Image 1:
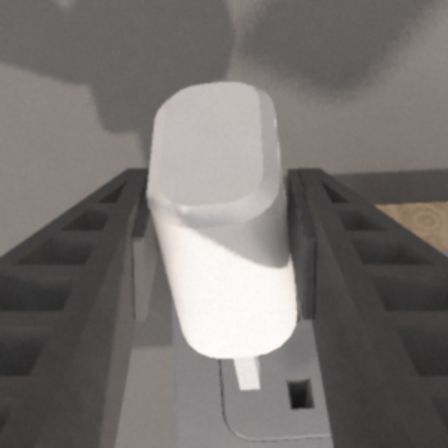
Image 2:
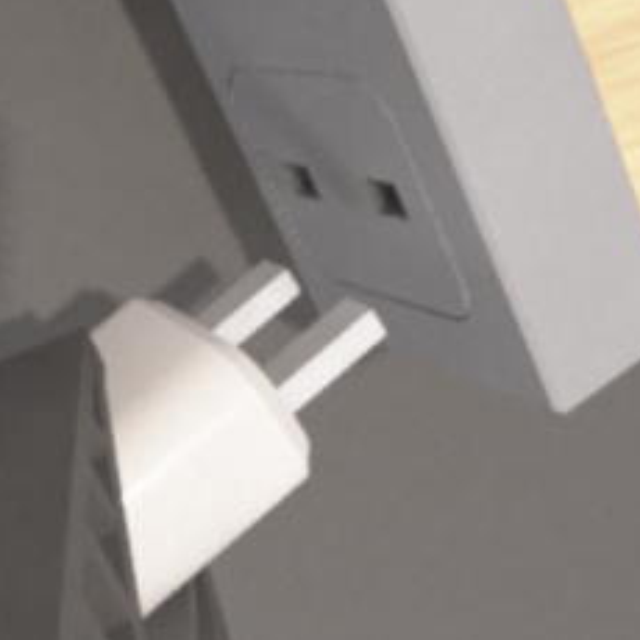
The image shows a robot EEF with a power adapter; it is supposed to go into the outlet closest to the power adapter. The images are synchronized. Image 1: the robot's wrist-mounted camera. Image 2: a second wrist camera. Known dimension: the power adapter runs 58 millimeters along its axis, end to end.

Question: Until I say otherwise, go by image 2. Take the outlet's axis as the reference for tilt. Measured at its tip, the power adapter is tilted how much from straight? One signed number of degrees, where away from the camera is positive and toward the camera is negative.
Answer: -5°

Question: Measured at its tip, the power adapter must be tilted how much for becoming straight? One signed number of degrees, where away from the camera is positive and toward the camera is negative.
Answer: +5°

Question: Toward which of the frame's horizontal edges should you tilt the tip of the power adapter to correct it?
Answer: Toward the bottom edge

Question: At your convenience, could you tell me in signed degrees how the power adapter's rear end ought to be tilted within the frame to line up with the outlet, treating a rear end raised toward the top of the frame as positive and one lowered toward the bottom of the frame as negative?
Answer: +6°

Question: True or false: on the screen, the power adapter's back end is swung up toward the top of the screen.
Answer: False

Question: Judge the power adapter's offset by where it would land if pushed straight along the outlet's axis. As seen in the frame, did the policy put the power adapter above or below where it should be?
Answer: Below

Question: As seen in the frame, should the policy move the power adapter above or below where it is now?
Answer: Above

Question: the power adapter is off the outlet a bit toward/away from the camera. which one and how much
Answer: away, 3.3 mm
